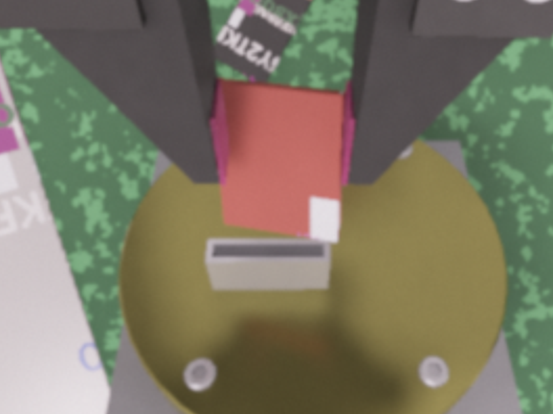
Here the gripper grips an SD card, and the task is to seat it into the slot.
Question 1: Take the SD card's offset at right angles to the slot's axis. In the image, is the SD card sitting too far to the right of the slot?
Yes
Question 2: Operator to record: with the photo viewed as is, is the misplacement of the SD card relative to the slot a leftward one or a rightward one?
Rightward
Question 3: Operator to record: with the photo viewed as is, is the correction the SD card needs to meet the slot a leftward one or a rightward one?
Leftward
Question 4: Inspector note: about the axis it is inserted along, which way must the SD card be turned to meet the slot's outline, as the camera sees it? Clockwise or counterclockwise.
counterclockwise
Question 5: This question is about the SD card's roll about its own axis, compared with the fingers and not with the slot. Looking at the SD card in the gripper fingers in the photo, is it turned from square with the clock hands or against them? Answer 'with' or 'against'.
with
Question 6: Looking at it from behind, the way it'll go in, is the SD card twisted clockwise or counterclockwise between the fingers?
clockwise
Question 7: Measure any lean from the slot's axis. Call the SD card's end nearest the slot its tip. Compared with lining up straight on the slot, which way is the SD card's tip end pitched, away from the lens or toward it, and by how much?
Toward the lens, 20°
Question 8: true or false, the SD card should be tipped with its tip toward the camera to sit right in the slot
false
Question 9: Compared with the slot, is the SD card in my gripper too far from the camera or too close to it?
It's too close to the camera.
